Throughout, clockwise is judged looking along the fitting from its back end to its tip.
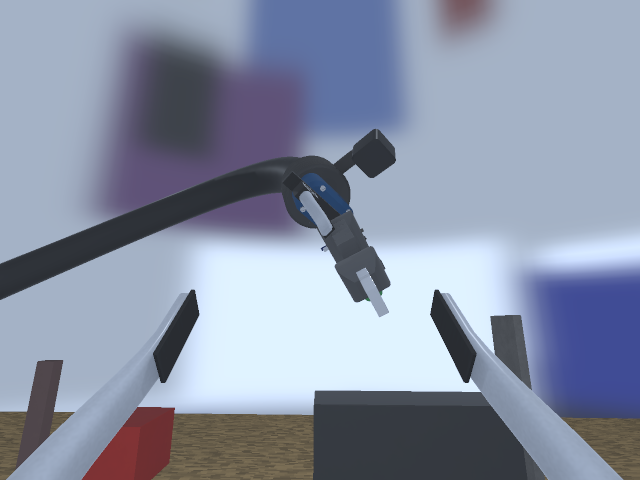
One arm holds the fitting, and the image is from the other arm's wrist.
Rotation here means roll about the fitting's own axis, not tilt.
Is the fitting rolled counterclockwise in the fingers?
yes
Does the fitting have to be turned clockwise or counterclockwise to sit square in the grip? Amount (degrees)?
clockwise, 19°
